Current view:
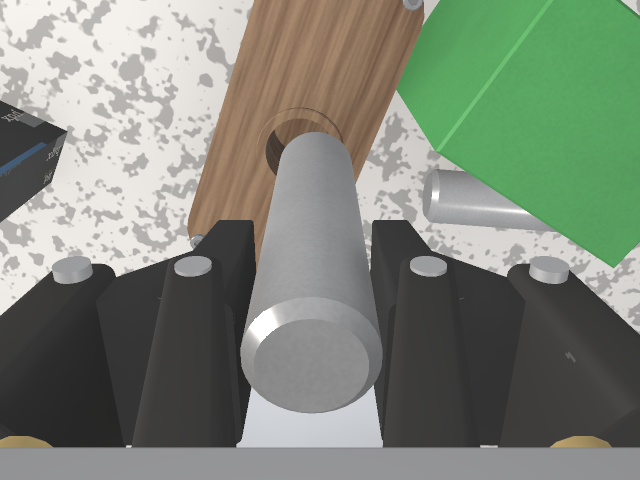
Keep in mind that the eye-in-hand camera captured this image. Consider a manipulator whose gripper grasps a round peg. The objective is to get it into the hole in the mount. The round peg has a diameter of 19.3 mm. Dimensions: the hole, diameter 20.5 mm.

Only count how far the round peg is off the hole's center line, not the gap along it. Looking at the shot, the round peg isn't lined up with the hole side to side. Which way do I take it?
Left
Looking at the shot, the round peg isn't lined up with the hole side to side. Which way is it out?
Right
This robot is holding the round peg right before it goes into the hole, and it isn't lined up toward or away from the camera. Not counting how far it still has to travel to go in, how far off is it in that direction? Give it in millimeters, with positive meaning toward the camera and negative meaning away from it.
+1.9 mm
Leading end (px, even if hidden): (315, 165)
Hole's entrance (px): (300, 152)
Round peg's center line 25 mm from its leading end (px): (315, 199)
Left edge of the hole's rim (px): (265, 150)
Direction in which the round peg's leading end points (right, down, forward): [0.00, -0.43, 0.90]
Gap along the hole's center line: 16.7 mm
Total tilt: 0.0 degrees
